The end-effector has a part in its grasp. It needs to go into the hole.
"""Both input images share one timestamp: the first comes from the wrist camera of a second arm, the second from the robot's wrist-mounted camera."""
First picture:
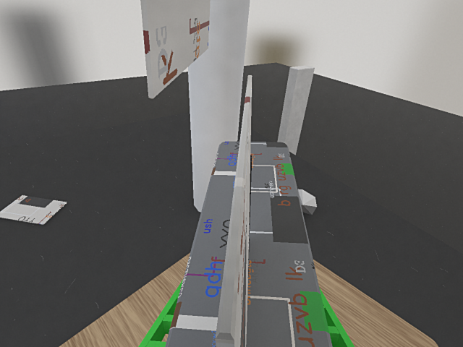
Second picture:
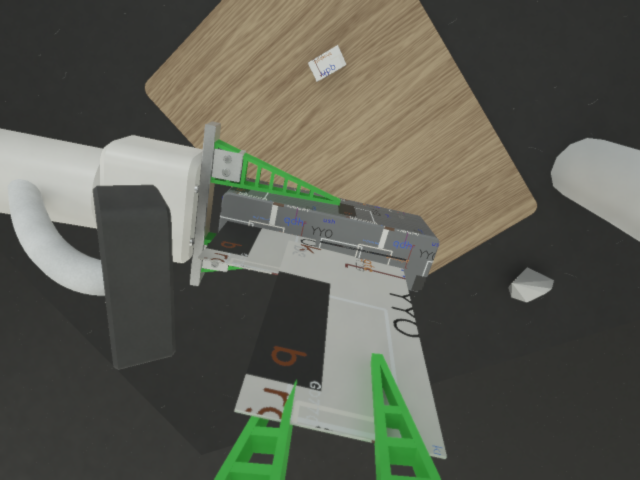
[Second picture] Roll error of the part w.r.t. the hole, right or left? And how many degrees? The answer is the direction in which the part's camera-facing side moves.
1.5° right
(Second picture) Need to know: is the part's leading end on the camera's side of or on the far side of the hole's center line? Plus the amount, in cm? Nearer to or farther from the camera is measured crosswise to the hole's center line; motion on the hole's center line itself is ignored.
2.23 cm to the camera's side
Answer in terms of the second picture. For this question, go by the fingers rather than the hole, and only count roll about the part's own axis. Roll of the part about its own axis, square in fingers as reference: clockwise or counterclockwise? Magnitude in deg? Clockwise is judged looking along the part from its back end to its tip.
13.0° clockwise
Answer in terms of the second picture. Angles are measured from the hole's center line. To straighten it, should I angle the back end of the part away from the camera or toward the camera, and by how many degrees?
Toward the camera, 6.1 degrees
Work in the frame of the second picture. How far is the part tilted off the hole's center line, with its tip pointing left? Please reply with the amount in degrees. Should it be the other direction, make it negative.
-4.3
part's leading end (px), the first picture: (187, 66)
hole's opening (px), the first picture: (249, 186)
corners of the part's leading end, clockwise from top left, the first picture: (151, 96), (204, 49), (207, 49), (156, 96)
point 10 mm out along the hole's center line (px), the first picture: (249, 166)
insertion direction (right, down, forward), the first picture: [0.02, 0.84, 0.54]
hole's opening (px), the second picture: (363, 250)
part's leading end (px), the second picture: (346, 255)
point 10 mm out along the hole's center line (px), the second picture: (364, 257)
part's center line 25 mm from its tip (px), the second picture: (345, 287)
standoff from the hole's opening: 5.14 cm
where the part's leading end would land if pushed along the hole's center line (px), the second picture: (342, 219)
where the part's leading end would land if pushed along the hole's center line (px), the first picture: (203, 211)
